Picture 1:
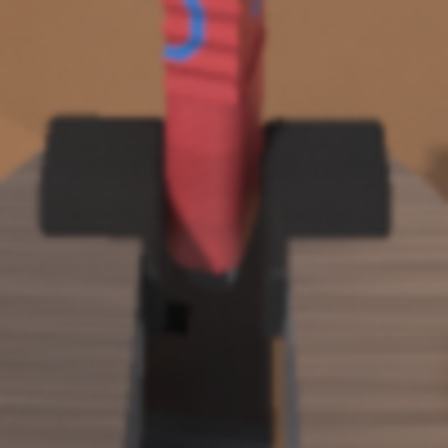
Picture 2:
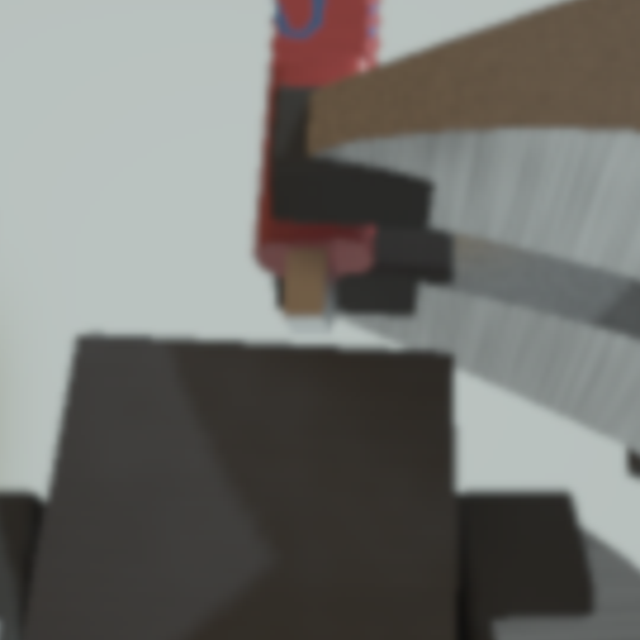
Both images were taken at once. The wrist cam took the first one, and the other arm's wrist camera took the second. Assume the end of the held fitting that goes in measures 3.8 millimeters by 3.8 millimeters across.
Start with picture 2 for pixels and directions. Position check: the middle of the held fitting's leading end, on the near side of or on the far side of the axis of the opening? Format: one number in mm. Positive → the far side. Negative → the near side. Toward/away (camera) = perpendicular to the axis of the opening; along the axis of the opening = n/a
3

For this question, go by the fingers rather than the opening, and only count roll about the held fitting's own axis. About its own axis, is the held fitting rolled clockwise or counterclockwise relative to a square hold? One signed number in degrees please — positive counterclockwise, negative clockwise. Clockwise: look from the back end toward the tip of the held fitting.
-13.5

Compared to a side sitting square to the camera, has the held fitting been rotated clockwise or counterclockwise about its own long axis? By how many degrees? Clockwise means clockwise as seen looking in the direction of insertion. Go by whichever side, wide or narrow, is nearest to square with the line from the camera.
Can't tell exactly from this view: probably between 39.0° clockwise and 5.0° counterclockwise. A closer look or another angle would help.

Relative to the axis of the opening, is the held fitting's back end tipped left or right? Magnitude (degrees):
Right, 0.1°

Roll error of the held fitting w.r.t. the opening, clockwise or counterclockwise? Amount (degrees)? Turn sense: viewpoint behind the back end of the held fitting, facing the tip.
Clockwise, 13.5°

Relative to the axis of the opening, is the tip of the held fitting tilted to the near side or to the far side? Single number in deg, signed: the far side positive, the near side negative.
11.8

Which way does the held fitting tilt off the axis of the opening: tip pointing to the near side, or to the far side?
Far side
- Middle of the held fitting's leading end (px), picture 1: (214, 272)
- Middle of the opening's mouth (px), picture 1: (168, 316)
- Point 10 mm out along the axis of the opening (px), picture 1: (189, 250)
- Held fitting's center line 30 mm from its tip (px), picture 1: (216, 21)
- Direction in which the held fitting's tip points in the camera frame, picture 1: [-0.01, 0.80, 0.60]
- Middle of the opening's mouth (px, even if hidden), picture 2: (304, 375)
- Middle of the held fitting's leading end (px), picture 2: (307, 326)
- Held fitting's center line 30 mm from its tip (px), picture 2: (325, 52)
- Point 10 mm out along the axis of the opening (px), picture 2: (310, 282)
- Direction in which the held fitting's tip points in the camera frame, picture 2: [-0.08, 0.90, -0.42]
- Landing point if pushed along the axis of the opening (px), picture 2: (303, 394)
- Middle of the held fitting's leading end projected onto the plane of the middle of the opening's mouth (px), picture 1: (198, 319)
